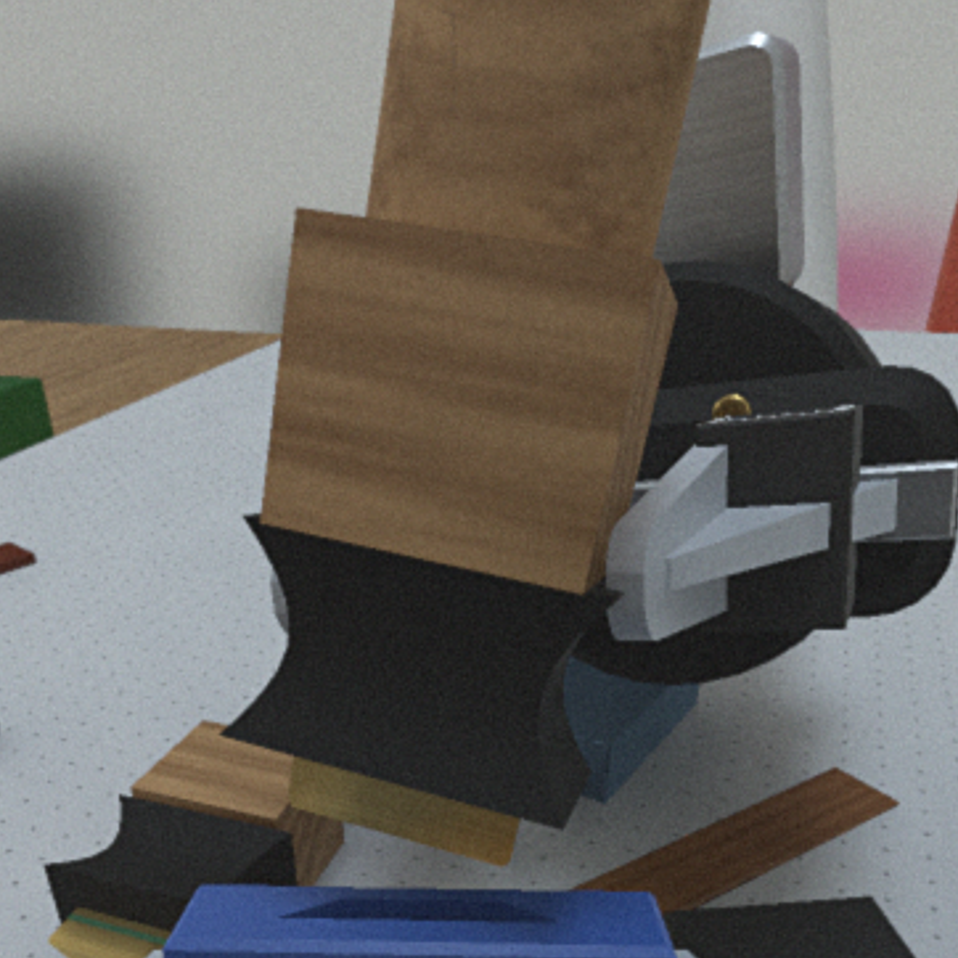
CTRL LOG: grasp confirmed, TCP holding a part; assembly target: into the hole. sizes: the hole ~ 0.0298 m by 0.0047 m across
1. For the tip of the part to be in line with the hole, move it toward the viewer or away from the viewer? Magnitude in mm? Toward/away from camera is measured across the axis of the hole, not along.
toward, 4 mm

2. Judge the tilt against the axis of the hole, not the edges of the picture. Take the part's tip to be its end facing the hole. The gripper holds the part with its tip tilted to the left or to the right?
The tip is tilted to the left.

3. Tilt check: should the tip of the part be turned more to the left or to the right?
right

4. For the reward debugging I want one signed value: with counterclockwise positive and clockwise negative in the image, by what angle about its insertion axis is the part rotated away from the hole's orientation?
-14.3°

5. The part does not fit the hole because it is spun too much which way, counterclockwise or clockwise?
clockwise

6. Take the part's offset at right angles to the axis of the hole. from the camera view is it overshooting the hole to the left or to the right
to the left
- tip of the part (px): [399, 831]
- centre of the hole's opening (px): [419, 909]
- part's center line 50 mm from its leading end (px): [490, 328]
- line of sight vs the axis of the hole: 62.5 deg
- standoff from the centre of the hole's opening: 7 mm
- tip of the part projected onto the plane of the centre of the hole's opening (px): [400, 894]
